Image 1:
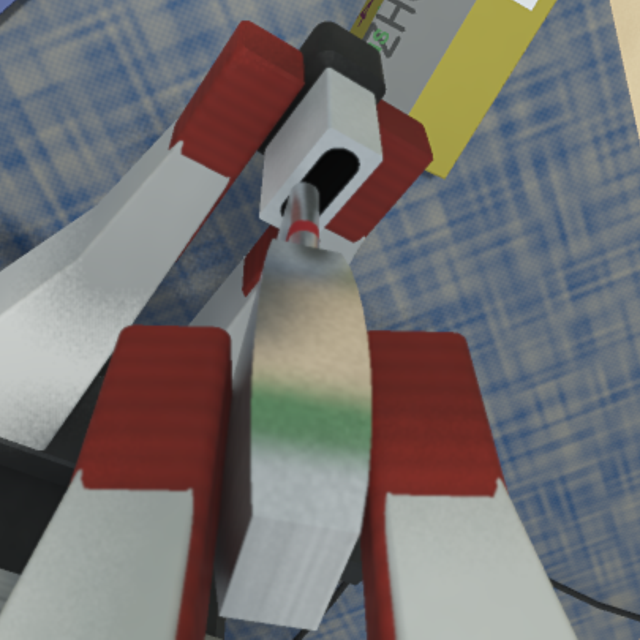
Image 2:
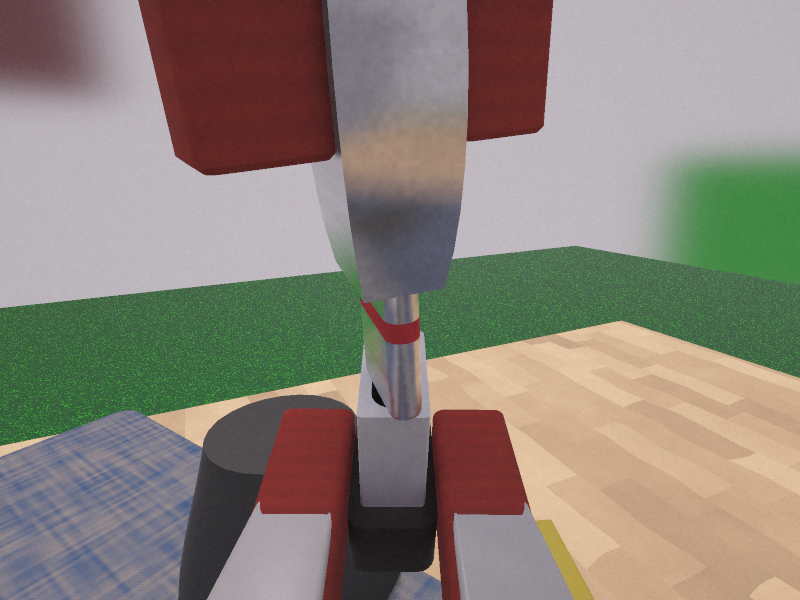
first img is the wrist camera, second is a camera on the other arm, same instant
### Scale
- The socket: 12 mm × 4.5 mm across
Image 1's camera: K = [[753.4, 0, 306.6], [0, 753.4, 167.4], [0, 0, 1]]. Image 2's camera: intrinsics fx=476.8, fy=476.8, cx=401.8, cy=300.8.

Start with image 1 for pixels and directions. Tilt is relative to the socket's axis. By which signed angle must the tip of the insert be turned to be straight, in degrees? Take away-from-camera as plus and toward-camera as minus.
-7°

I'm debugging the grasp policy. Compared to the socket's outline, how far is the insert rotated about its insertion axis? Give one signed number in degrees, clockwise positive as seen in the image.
-19°

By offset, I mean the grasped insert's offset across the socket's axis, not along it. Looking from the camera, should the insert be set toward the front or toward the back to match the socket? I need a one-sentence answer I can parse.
It should be set toward the front.

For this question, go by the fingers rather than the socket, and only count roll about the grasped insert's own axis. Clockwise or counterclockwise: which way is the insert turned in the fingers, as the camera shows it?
clockwise

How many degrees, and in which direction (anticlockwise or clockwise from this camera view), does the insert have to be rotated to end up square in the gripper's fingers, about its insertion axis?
13°, anticlockwise

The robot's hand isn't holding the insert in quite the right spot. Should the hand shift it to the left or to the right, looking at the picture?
It should shift it to the right.

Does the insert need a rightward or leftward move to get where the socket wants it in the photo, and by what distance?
Rightward, 3 mm
